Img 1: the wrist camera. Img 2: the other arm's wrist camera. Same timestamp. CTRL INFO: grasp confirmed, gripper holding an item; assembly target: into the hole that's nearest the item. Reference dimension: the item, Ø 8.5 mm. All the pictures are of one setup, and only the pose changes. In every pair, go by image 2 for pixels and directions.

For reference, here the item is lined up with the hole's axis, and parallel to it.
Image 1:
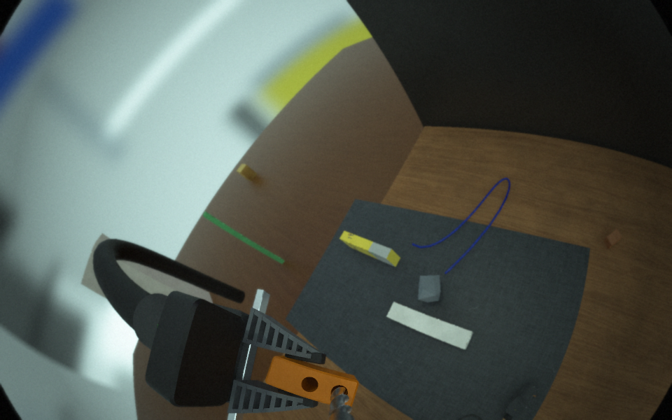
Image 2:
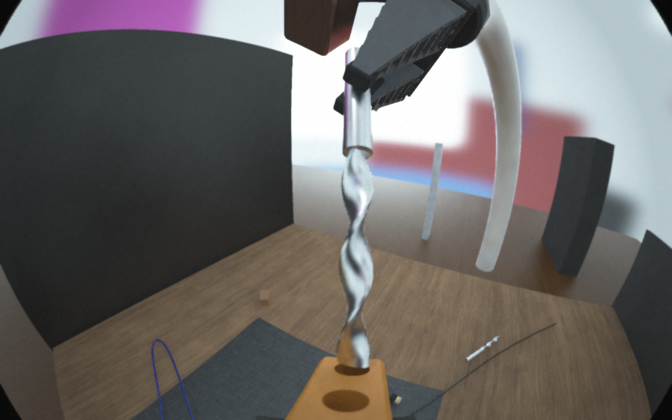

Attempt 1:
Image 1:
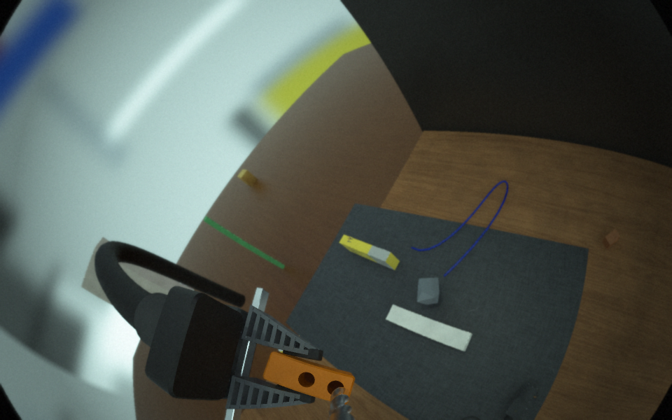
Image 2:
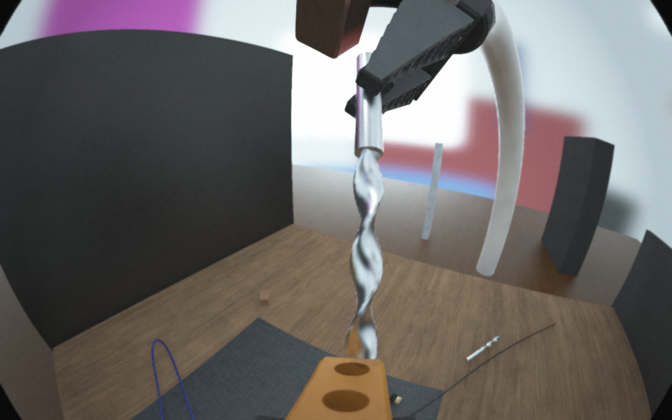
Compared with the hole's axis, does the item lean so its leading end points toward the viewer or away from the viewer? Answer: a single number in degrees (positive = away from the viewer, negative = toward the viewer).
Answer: -0.6

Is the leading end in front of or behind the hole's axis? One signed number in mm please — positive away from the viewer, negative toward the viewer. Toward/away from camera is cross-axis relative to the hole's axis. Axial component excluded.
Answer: +2.5

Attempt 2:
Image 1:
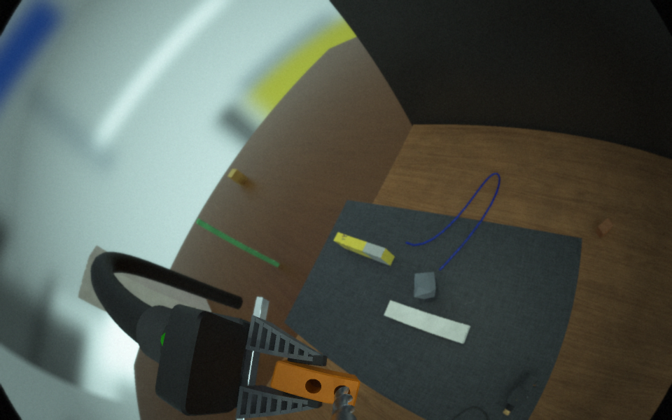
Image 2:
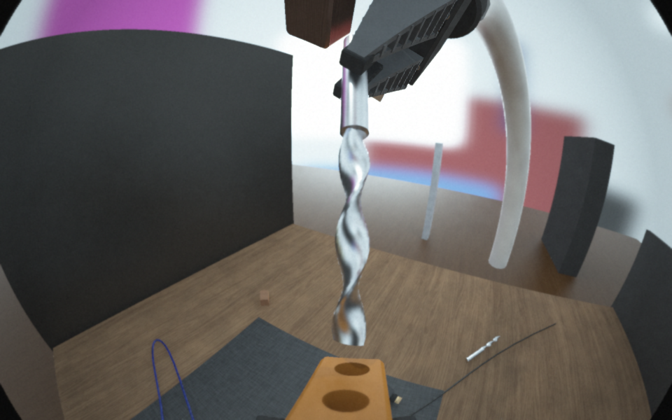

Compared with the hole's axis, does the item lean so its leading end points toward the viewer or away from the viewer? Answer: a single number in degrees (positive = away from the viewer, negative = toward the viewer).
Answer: +1.4

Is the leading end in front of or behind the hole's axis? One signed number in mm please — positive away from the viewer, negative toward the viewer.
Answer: +0.3

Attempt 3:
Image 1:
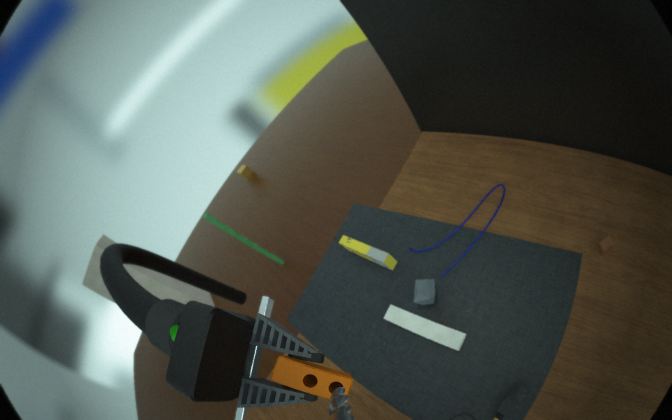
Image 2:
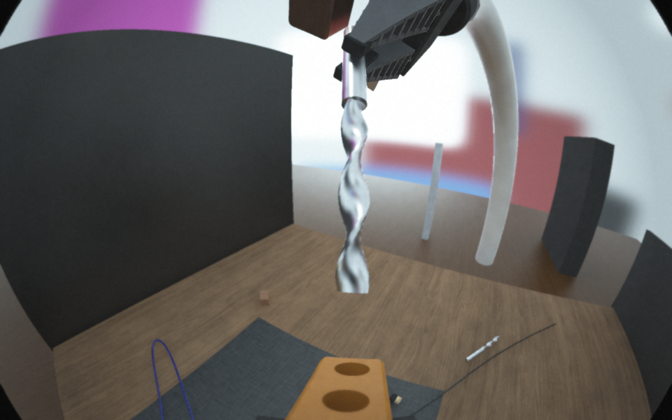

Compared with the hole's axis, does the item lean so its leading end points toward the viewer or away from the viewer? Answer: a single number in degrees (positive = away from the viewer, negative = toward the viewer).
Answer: 0.0

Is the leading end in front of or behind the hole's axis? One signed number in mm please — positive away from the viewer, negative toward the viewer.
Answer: +1.6

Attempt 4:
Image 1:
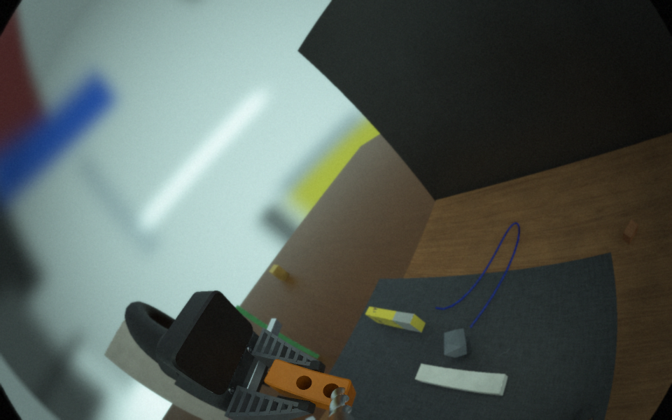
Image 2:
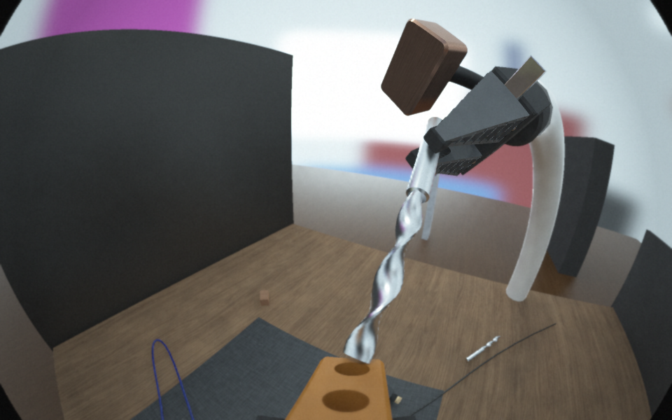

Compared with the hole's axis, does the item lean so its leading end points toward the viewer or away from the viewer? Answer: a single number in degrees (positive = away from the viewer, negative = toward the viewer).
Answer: -15.7

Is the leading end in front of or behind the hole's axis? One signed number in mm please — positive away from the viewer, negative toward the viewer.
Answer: +4.8

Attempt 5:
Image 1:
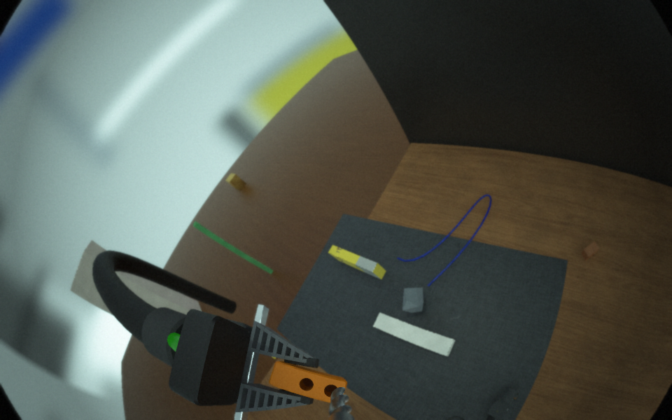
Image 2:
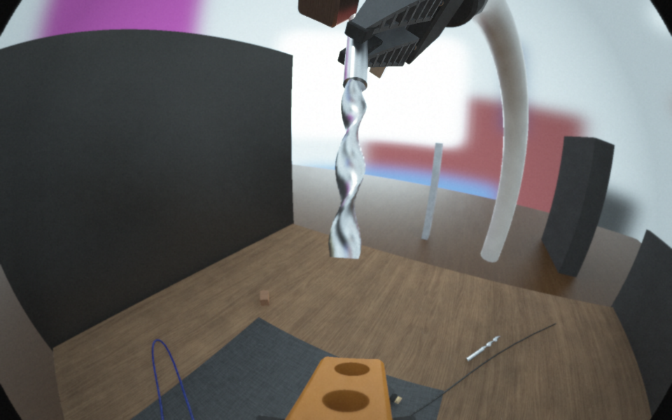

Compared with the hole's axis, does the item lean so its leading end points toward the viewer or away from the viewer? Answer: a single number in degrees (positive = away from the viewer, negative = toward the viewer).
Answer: +2.0

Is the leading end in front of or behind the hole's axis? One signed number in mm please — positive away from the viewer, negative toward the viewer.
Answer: +3.0
